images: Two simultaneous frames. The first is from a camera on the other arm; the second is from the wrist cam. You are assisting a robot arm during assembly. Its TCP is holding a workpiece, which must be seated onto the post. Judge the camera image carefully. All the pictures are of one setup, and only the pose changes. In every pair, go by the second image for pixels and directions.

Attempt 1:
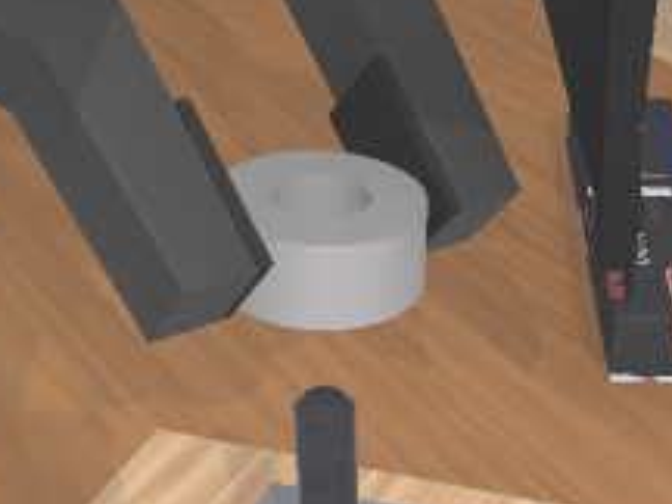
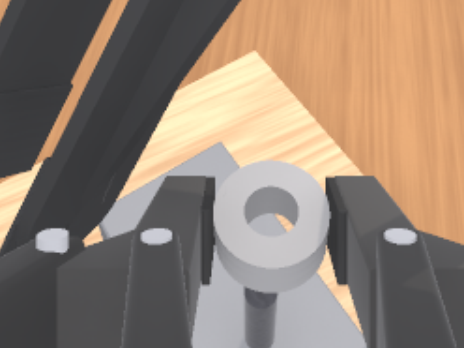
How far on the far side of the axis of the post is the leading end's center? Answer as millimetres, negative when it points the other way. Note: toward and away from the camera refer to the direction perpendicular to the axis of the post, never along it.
3
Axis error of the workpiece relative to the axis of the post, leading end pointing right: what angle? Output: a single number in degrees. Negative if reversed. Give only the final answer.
0.7
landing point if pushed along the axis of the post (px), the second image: (269, 274)

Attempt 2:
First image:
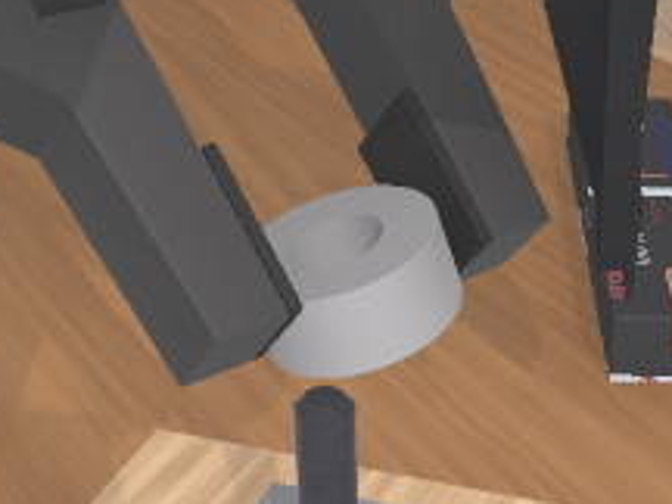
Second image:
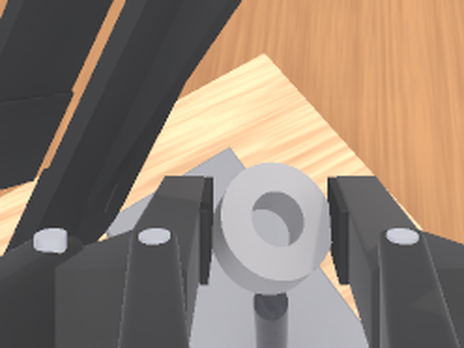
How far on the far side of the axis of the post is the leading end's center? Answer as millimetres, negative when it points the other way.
7
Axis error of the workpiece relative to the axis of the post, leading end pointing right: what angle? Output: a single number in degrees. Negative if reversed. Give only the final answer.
-15.7
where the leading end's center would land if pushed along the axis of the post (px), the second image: (265, 264)
